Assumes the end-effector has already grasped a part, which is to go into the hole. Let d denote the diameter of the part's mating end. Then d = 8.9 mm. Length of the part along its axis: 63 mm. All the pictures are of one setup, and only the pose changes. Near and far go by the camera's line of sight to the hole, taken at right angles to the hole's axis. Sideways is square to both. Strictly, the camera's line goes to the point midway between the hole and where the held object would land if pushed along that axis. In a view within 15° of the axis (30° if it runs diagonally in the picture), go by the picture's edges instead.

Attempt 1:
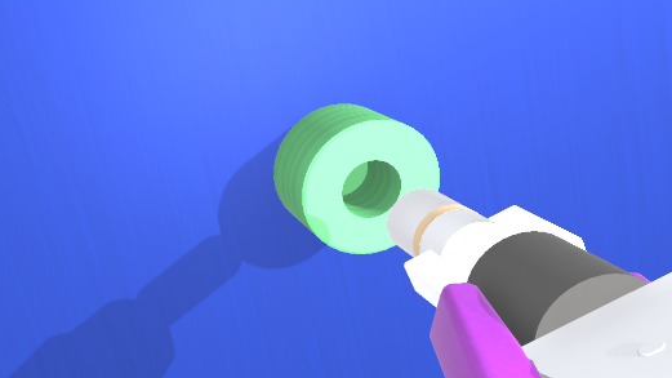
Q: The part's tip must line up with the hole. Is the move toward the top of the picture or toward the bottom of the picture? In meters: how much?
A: 0.000 m

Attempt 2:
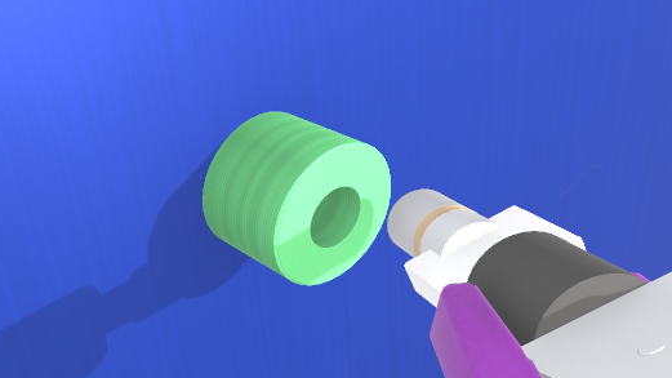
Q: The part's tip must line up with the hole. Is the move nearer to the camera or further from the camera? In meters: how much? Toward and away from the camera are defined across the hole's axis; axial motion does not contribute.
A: 0.008 m nearer

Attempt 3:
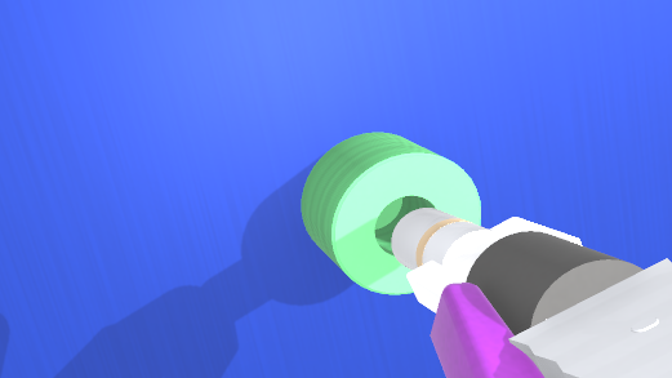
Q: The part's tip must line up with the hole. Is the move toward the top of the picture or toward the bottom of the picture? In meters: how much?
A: 0.000 m

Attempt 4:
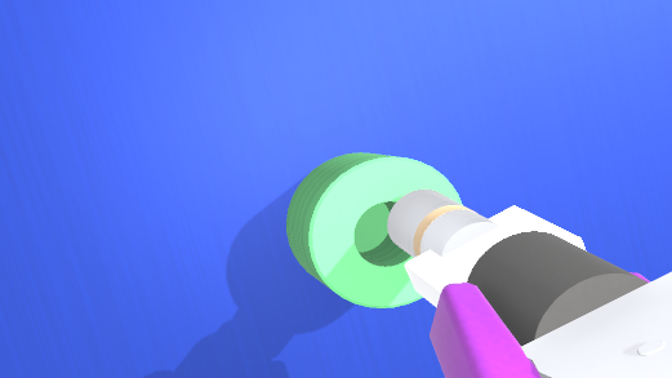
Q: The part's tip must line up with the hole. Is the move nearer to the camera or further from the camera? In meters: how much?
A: 0.003 m nearer
